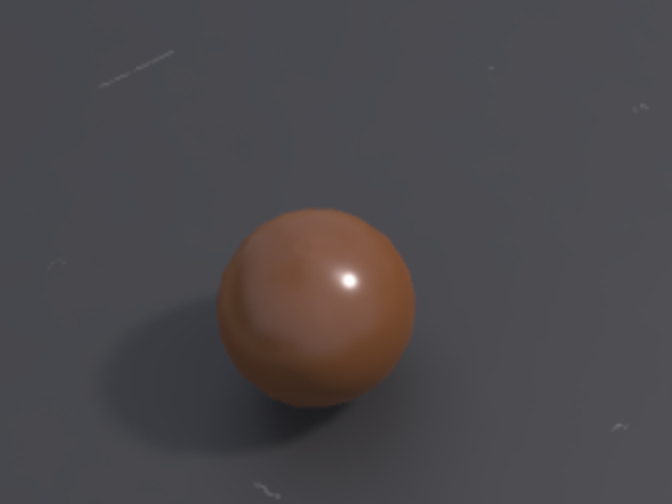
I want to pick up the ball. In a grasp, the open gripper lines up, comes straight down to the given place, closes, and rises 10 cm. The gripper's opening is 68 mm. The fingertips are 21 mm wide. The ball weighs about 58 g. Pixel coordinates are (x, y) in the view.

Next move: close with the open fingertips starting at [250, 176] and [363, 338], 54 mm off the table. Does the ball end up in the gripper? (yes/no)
no
